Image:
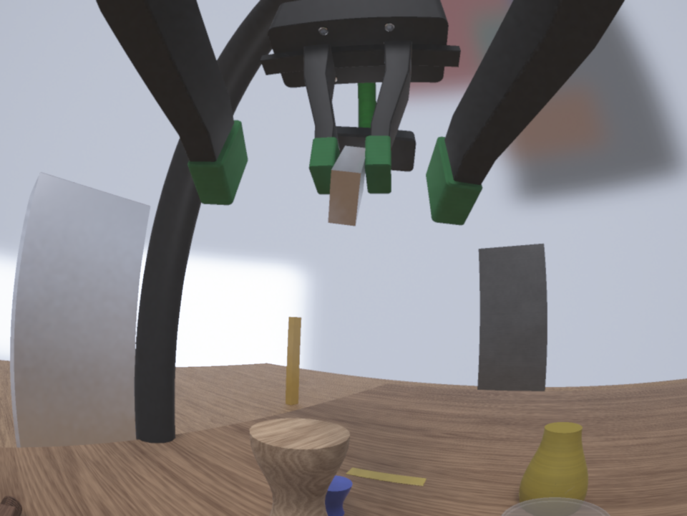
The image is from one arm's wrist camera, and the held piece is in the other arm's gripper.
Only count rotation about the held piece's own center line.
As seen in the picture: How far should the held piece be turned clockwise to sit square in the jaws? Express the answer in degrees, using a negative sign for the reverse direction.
-8

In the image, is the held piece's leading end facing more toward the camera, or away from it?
Toward

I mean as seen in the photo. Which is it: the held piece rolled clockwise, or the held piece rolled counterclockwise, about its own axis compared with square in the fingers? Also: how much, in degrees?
Clockwise, 8°

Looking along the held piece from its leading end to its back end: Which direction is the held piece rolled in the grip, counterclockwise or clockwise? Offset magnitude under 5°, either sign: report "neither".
Clockwise
